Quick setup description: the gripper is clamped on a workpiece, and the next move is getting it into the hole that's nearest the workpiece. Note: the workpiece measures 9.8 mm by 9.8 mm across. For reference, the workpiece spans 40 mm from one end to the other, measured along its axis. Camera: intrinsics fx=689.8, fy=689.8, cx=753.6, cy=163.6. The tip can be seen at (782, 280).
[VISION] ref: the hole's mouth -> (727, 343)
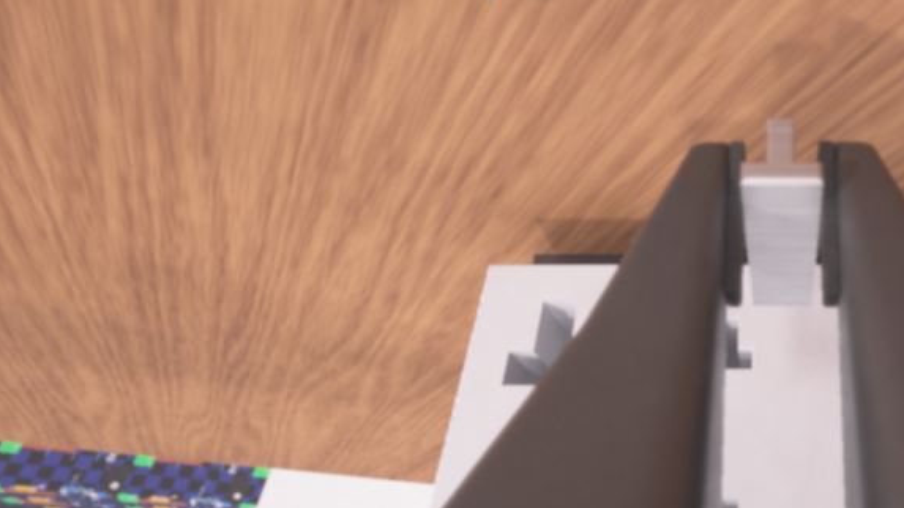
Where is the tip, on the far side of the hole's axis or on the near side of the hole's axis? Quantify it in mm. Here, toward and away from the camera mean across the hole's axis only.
near side, 1.7 mm
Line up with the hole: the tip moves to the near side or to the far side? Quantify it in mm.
far side, 1.7 mm
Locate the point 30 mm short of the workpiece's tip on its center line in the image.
(781, 189)
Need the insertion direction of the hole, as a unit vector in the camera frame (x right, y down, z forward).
[0.04, 0.55, 0.84]
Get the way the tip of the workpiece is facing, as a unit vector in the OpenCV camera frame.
[0.04, 0.55, 0.84]
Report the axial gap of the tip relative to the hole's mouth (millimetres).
33.7 mm
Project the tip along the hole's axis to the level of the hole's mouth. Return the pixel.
(782, 345)
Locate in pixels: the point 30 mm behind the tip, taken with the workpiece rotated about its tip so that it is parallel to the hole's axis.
(781, 189)
